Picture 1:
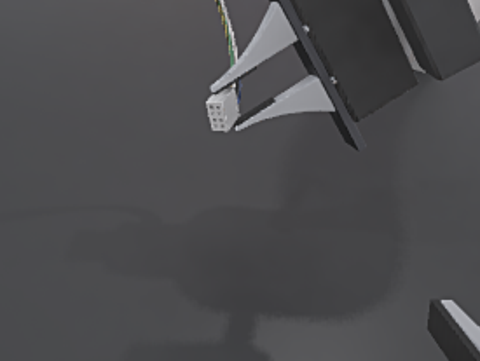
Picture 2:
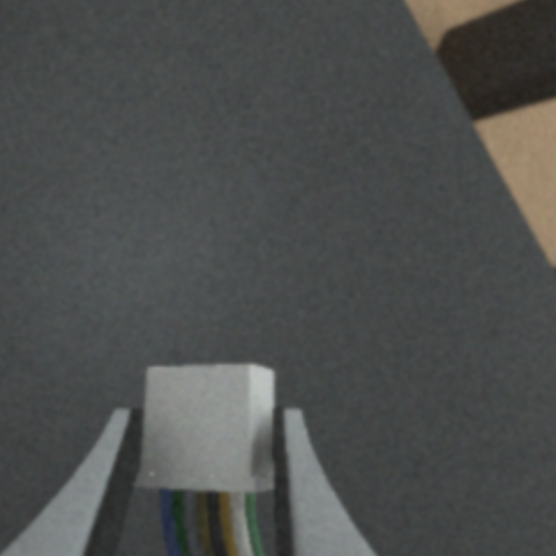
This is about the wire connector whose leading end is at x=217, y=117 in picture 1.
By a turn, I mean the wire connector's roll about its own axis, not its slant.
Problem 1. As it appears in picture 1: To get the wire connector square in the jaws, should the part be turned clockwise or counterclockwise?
Counterclockwise
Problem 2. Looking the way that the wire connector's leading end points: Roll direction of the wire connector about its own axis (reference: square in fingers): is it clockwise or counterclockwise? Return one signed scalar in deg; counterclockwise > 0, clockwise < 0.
21
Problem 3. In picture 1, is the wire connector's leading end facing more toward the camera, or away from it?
Toward
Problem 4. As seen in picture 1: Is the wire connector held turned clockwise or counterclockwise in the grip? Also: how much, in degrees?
Clockwise, 21°
